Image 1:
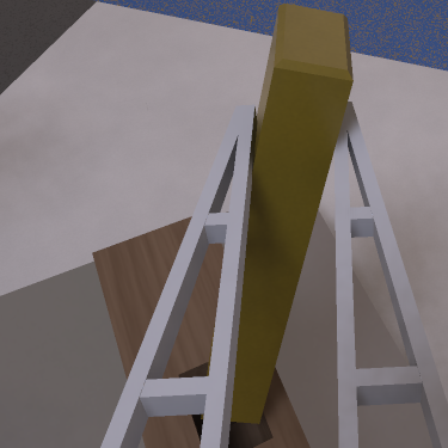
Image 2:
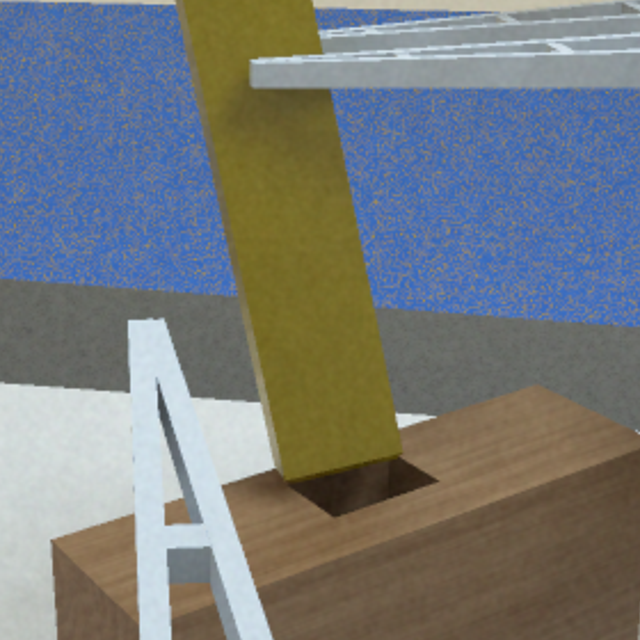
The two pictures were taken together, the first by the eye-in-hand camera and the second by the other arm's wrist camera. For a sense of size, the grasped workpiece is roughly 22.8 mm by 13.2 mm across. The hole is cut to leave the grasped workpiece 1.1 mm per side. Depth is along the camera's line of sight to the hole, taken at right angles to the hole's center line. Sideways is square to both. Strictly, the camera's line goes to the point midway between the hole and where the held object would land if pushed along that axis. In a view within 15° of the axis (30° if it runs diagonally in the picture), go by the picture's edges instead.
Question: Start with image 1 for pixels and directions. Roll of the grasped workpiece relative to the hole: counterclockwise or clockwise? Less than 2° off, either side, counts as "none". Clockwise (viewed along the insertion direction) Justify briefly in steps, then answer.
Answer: Across its tip, its midline runs from (211, 379) to (256, 383)
Matched to the hole, that would run from (212, 387) to (255, 375)
So it's rolled about 24° clockwise
Final answer: clockwise

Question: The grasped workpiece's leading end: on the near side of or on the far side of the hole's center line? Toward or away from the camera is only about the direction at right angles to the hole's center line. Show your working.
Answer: Image 1: tip at (233, 381), hole at (224, 405)
Image 2: tip at (338, 464), hole at (363, 483)
Let g be the gap along the axis, d the offset away from image 1's camera, and s the offset to the right in image 1
s ≈ 3.6 mm
In image 1 it looks 4.3 mm out along the axis: 0.46 g + 0.89 d - 0.02 s = 4.3
In image 2 it looks 3.3 mm out along the axis: 0.88 g - 0.26 d + 0.4 s = 3.3
Solving: g = 3.1 mm, d = 3.3 mm
Final answer: far side

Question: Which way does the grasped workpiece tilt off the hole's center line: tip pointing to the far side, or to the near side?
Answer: near side

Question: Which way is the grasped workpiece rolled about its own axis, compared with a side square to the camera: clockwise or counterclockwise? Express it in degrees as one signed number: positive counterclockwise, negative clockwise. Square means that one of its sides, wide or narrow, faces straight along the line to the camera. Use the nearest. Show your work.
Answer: Across its tip, its midline runs from (211, 379) to (256, 383)
Square to the camera, that would run from (211, 377) to (256, 385)
So it's rolled about 6° counterclockwise
Final answer: 6
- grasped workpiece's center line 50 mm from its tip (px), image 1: (269, 228)
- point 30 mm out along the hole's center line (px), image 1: (205, 338)
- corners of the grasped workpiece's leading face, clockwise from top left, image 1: (215, 344), (258, 348), (253, 421), (206, 417)
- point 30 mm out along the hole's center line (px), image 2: (366, 337)
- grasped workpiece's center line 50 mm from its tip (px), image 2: (285, 208)
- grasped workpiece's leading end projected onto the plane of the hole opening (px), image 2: (338, 479)
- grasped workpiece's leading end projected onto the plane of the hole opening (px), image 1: (235, 387)

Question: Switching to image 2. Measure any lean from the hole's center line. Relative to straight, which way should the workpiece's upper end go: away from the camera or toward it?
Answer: Its upper end should go toward the camera.

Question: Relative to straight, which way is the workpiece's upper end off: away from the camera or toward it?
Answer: Its upper end is off away from the camera.

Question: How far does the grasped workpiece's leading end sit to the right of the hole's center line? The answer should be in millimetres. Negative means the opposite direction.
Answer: -4.7
